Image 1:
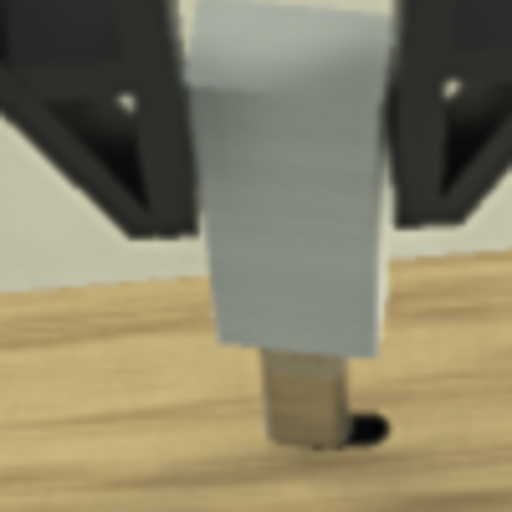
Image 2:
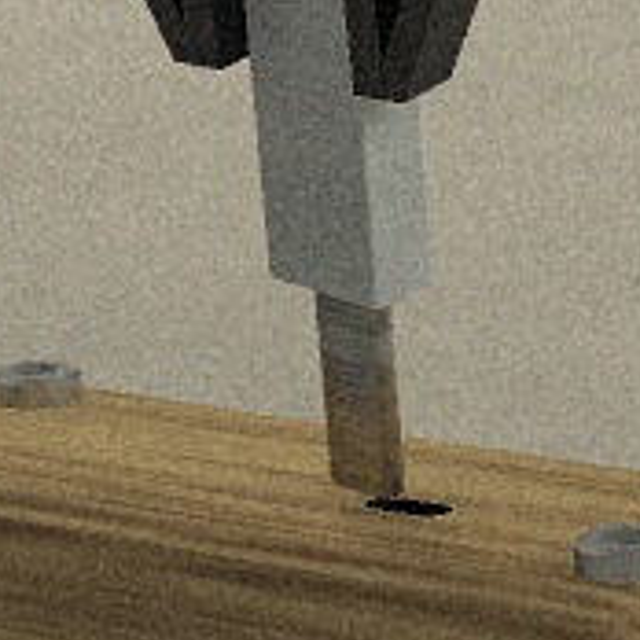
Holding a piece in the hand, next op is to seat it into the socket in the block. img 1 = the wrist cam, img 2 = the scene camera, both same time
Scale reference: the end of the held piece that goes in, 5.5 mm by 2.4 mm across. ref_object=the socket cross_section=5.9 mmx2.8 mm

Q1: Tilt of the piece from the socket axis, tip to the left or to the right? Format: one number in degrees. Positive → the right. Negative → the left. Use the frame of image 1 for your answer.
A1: -3
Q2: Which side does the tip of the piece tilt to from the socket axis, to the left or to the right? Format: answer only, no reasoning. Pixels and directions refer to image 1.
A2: left
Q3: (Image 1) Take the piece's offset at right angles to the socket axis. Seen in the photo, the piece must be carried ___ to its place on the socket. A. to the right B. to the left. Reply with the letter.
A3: A
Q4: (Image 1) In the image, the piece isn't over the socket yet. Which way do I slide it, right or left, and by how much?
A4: Right, 2.4 mm
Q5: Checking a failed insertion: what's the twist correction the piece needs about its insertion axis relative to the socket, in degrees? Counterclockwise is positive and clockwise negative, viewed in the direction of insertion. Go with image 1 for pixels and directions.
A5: 9°
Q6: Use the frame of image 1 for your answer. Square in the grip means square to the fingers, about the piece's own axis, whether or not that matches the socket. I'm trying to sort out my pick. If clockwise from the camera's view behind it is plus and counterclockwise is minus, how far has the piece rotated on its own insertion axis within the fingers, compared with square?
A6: 9°
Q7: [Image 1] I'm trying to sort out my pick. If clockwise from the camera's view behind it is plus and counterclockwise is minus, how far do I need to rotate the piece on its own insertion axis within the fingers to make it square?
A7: -9°
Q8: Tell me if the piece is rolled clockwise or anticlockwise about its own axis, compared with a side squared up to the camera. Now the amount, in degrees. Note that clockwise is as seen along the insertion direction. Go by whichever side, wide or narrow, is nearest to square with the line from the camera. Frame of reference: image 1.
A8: 9° clockwise
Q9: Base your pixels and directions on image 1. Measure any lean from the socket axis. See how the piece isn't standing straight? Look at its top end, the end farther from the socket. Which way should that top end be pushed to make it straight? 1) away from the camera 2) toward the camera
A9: 1
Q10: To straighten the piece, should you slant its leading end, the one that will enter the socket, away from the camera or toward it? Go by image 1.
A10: toward
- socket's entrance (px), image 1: [345, 431]
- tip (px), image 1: [307, 431]
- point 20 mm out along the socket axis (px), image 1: [316, 201]
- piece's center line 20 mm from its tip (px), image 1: [298, 246]
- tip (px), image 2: [368, 484]
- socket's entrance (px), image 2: [408, 506]
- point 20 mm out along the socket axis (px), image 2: [398, 183]
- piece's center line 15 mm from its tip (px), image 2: [348, 255]
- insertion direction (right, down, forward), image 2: [0.02, 0.97, 0.24]
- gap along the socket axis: 1.3 mm
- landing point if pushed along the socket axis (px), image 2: [368, 504]
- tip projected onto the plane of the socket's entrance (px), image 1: [309, 444]
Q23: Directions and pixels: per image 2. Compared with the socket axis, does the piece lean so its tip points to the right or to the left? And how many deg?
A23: 3° right
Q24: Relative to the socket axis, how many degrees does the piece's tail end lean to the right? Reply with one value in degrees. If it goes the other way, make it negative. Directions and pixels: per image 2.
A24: -3
